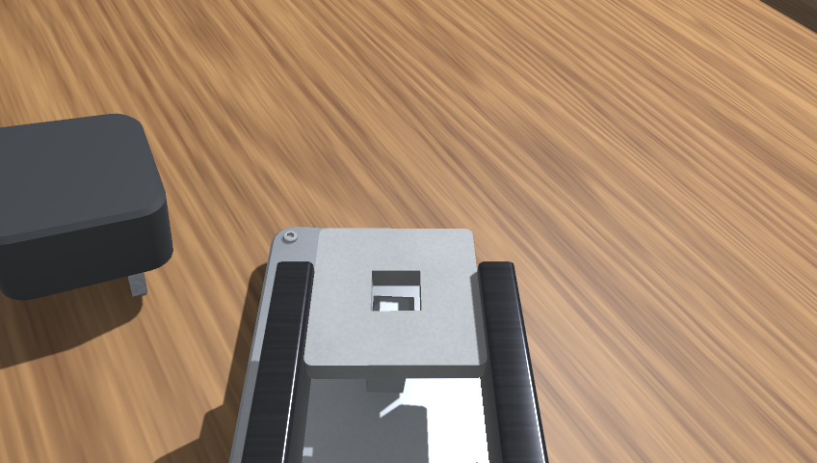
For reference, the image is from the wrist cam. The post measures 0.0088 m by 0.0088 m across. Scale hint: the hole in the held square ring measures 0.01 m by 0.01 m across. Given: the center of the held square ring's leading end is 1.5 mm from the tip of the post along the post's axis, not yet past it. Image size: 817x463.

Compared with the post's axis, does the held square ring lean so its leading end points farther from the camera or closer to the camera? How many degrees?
1° farther
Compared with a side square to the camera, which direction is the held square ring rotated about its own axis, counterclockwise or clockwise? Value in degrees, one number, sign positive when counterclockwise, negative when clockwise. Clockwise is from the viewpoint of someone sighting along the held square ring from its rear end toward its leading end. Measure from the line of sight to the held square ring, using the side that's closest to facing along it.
0
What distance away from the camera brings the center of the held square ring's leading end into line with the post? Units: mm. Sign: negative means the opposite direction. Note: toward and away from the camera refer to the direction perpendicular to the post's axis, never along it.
-0.1
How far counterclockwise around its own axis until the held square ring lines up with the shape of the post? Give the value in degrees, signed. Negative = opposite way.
0
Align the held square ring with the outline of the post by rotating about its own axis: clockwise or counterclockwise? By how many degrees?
0°
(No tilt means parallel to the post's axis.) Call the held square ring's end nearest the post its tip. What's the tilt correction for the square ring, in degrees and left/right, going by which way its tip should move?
5° left
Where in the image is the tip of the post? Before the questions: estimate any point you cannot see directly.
[394, 309]
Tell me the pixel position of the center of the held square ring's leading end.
[396, 305]
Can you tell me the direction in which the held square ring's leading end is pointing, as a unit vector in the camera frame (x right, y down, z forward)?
[-0.02, 0.68, 0.73]
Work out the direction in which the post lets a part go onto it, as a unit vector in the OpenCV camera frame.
[-0.10, 0.68, 0.72]
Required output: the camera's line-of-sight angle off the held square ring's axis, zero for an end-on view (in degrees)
35
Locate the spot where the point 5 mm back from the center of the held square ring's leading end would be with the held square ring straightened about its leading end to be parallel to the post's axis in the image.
[398, 291]
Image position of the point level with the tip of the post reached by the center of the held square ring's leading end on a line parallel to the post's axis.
[395, 309]
